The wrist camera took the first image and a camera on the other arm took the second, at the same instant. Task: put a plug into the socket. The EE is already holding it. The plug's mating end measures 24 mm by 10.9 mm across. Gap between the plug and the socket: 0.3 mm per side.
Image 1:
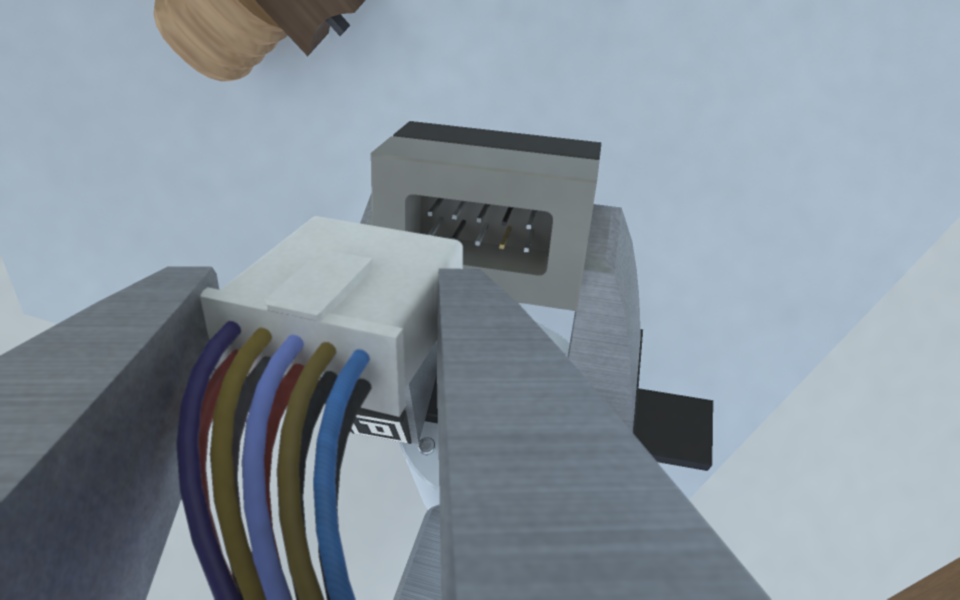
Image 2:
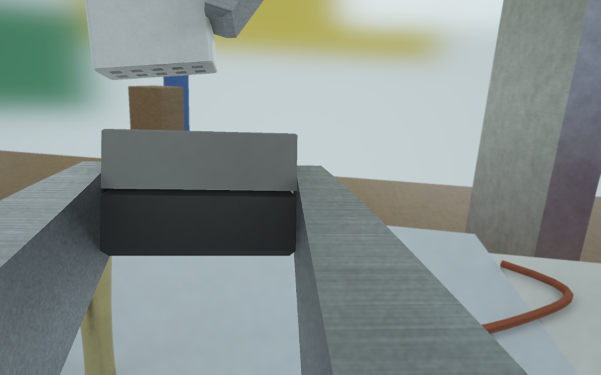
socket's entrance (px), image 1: (476, 235)
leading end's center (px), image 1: (386, 259)
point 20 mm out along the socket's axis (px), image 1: (448, 290)
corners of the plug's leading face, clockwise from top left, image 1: (311, 214), (463, 240), (462, 305), (318, 277)
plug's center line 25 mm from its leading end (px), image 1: (300, 353)
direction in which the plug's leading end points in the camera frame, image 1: [0.30, -0.50, 0.81]
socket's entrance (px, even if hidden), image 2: (209, 137)
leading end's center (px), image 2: (159, 71)
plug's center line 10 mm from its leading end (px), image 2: (154, 24)
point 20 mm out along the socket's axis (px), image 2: (211, 45)
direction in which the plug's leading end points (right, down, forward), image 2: [0.09, 0.99, 0.07]
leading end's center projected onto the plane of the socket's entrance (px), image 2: (158, 136)
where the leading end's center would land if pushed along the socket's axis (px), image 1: (412, 225)
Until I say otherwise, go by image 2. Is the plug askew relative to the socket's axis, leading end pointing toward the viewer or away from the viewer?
away
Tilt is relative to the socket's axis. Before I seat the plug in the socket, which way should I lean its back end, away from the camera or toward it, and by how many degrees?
Away from the camera, by 2 degrees.
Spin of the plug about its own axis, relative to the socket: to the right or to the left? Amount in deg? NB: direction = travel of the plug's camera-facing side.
right, 1 deg
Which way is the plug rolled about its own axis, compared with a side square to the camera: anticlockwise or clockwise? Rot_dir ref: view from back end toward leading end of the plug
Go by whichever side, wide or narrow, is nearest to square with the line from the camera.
clockwise
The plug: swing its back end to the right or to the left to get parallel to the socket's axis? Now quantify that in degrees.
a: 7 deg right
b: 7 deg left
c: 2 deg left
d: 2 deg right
a
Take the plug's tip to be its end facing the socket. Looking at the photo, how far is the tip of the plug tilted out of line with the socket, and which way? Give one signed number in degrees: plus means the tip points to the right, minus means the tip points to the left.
7°
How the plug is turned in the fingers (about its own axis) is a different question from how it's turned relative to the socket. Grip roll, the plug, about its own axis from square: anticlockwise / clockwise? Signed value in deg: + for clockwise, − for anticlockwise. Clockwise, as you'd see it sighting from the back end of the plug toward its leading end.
-1
